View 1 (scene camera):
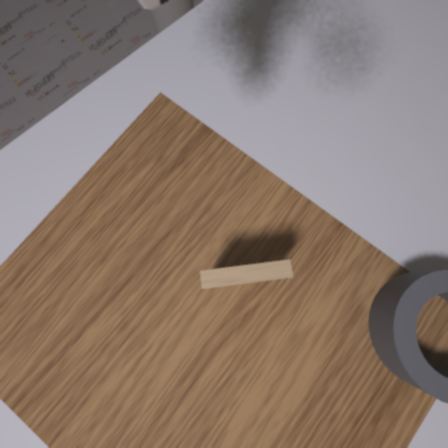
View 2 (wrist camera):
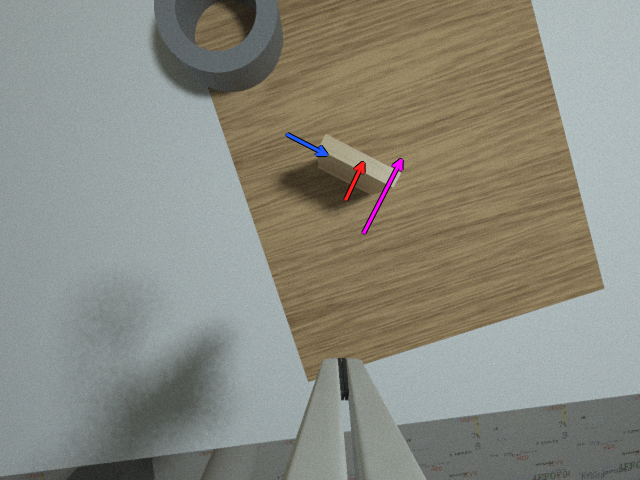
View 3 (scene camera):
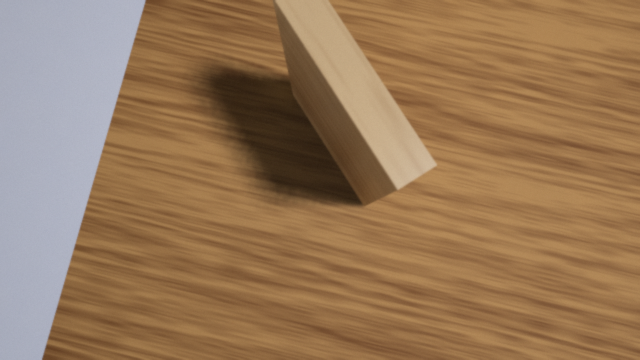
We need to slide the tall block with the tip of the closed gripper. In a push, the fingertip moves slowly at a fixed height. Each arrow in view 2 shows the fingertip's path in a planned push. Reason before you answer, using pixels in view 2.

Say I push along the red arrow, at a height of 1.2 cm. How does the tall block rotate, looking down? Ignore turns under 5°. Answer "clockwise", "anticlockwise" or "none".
Center of mass: (352, 169)
Path: (346, 199) to (362, 163)
Looking along the push, its line passes 0.8 cm right of the center of mass.
Pushing on the right turns it counterclockwise.
Answer: anticlockwise
